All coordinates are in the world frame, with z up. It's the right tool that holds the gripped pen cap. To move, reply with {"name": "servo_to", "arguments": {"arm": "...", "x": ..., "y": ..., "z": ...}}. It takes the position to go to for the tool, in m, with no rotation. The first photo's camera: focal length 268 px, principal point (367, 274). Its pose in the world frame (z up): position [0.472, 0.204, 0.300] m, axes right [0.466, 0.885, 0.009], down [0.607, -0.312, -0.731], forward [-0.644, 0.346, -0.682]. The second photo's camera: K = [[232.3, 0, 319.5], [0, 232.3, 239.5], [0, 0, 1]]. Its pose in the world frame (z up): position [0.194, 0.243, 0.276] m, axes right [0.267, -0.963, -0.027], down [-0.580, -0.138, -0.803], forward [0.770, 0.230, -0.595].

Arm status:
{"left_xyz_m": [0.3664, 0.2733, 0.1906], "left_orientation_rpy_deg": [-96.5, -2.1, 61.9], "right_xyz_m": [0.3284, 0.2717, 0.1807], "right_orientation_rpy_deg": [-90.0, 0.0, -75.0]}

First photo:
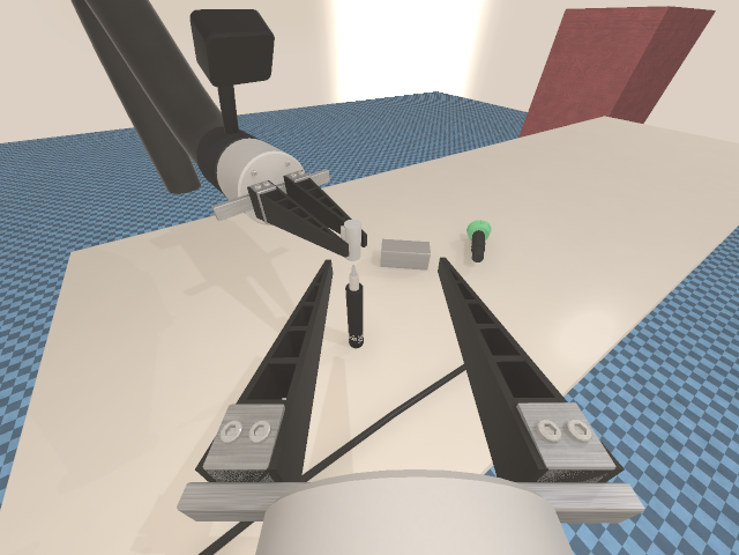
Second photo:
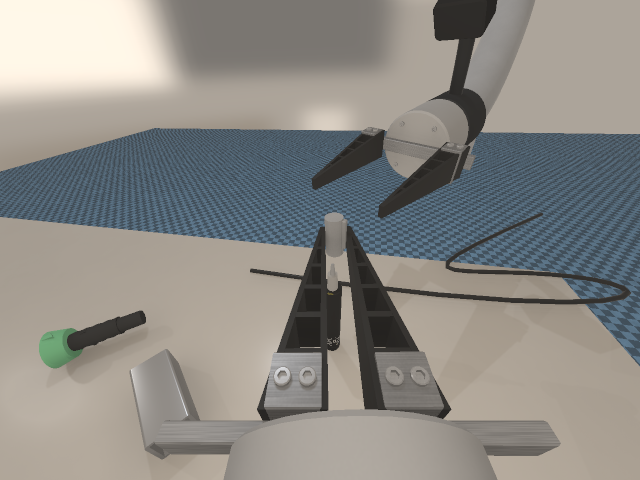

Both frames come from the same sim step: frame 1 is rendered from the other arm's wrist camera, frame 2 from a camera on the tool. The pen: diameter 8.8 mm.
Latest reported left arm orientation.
[-96.5, -2.1, 61.9]
